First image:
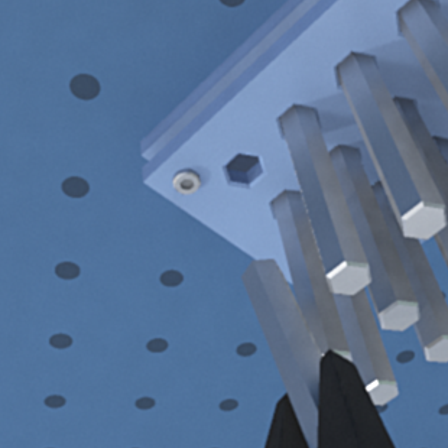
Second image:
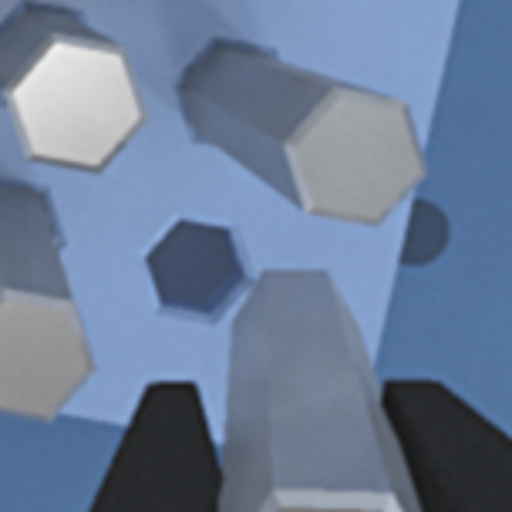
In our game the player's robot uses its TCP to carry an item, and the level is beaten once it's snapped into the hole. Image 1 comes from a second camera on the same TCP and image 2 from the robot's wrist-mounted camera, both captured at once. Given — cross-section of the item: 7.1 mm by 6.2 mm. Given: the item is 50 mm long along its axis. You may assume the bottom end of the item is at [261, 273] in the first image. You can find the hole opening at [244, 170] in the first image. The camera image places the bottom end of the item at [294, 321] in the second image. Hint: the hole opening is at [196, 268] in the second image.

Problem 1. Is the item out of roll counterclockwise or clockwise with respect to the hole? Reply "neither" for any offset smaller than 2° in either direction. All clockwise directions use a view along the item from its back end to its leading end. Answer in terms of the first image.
Counterclockwise

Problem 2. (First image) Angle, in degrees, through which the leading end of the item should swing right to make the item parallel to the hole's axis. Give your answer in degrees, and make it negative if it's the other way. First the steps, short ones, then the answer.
Leading end at [261, 273]
20 mm back along its center line: [295, 351]
If it were straight, that would be at [280, 364]
The difference has a component of 17.2 px right
At about 6.81 px/mm, that's 17.2 / 6.81 = 2.5 mm
Its back end leans asin(2.5 / 20) = 7° that way, so its leading end points left
Answer: 7

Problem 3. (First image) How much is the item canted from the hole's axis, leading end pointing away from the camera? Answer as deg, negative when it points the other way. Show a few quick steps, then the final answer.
Leading end at [261, 273]
20 mm back along its center line: [295, 351]
If it were straight, that would be at [280, 364]
The difference has a component of 8.0 px closer to the camera
At about 4.4 px/mm, that's 8.0 / 4.4 = 1.8 mm
Its back end leans asin(1.8 / 20) = 5° that way, so its leading end points farther from the camera
Answer: 5

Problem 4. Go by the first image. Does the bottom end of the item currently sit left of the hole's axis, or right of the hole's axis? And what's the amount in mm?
Left, 1.0 mm

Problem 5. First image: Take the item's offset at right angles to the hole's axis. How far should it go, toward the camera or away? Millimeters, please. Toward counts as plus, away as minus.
+2.6 mm

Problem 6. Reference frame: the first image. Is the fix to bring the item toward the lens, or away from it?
Toward the lens, 2.6 mm.
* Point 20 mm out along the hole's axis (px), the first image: [260, 240]
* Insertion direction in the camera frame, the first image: [-0.20, -0.69, 0.69]
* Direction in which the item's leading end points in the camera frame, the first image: [-0.32, -0.60, 0.74]
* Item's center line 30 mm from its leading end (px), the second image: [310, 442]
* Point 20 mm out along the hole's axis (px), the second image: [236, 323]
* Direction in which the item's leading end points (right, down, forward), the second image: [0.16, -0.14, 0.98]
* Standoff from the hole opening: 25.1 mm
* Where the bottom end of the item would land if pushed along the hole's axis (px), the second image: [232, 252]
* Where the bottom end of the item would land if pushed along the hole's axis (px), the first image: [242, 183]

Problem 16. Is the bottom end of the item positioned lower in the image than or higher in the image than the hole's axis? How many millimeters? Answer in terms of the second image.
Higher, 1.1 mm

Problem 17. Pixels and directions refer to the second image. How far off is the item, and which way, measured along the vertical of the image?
1.1 mm toward the top

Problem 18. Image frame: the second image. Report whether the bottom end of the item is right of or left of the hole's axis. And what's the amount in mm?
Right, 2.5 mm
